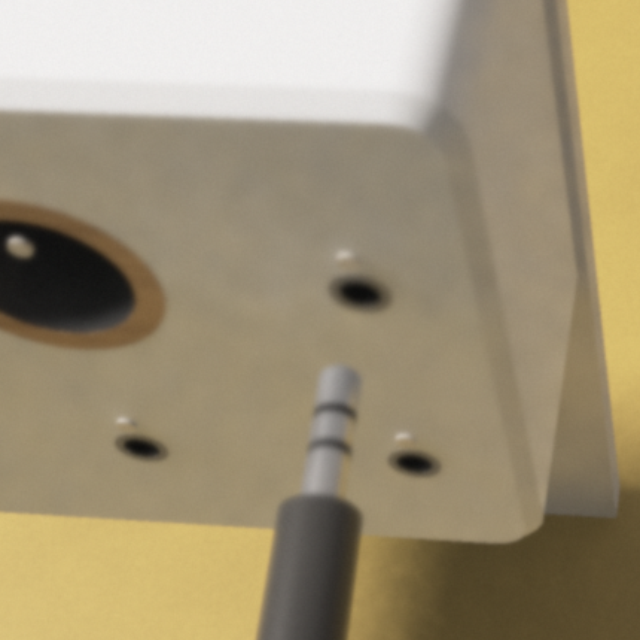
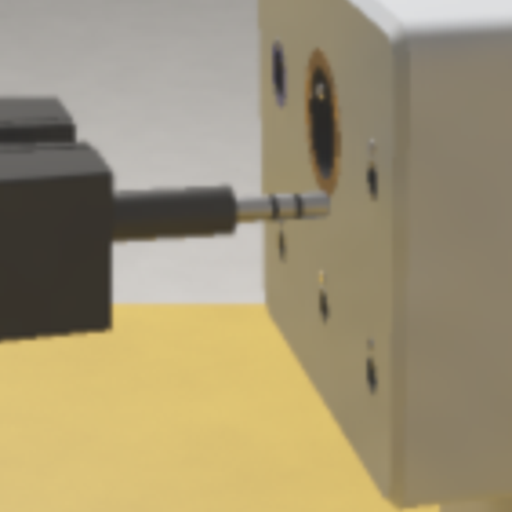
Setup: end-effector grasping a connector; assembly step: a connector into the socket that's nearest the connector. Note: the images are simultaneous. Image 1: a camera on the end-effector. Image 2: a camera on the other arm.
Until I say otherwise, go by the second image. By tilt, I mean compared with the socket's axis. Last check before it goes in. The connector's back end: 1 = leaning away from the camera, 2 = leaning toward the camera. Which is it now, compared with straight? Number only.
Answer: 2
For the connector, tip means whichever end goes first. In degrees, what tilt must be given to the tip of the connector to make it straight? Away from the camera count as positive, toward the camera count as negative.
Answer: -6.1°
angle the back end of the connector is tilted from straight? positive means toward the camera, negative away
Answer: +6.1°
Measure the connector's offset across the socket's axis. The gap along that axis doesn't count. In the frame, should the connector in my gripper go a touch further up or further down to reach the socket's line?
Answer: up
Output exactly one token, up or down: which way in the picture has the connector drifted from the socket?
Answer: down
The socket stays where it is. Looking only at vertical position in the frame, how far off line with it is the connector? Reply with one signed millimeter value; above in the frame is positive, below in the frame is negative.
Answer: -3 mm
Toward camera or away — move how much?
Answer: 2 mm toward the camera.
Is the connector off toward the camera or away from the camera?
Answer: away from the camera
